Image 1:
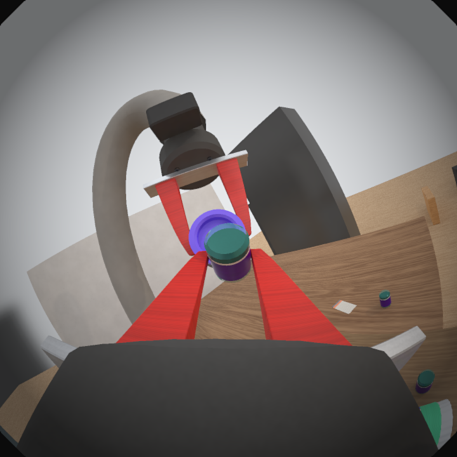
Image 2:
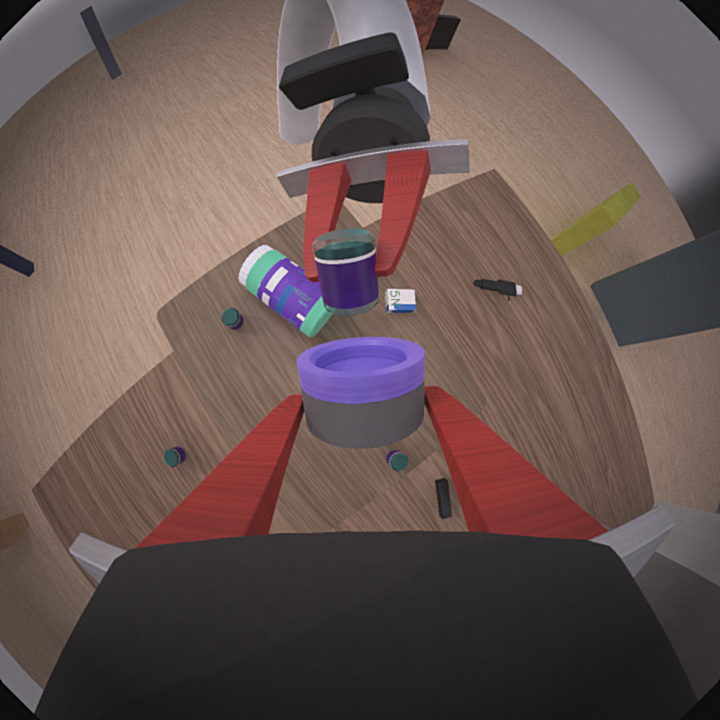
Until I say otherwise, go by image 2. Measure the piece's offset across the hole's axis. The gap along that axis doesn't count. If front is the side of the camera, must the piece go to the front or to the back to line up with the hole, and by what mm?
To the front, 29.5 mm.
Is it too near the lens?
No
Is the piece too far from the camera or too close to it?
Too far from the camera, by 29.5 mm.
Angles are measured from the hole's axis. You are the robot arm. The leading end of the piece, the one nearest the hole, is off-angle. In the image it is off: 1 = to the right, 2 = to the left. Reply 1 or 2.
1
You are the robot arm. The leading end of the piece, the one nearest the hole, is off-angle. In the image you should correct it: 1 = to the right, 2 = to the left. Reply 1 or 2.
2
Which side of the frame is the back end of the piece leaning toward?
Left
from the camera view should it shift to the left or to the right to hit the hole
to the right
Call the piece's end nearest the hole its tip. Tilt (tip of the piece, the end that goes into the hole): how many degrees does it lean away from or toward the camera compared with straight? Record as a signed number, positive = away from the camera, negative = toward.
20°
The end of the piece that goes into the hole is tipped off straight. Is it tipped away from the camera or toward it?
away
